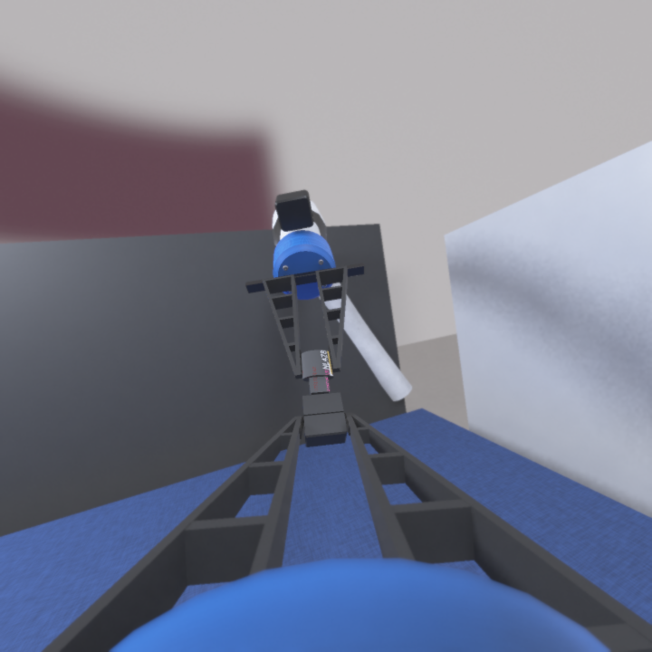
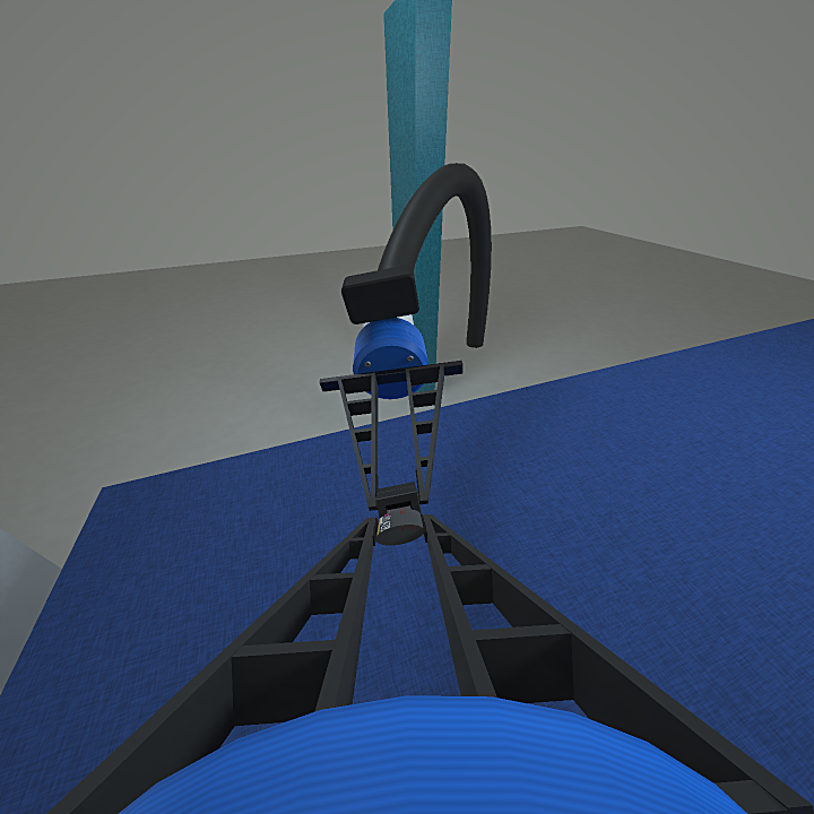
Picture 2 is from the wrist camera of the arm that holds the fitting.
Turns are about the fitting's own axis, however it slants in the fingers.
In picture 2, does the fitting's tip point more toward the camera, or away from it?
Away
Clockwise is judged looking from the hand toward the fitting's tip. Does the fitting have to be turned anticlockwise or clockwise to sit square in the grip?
Clockwise
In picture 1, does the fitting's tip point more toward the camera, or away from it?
Toward
